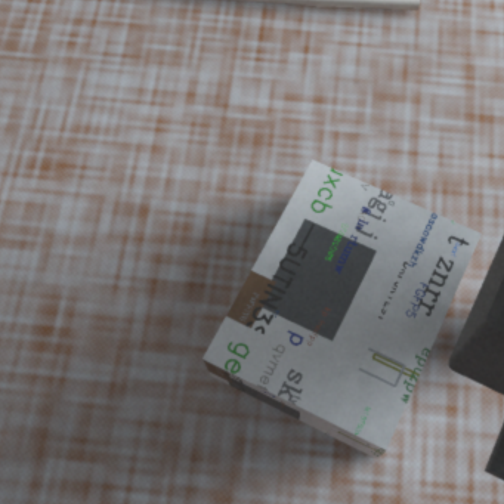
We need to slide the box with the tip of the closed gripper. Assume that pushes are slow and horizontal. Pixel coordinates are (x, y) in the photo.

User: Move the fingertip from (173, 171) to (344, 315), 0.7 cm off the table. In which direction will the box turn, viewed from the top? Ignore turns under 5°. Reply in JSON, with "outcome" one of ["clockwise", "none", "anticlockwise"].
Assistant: {"outcome": "none"}
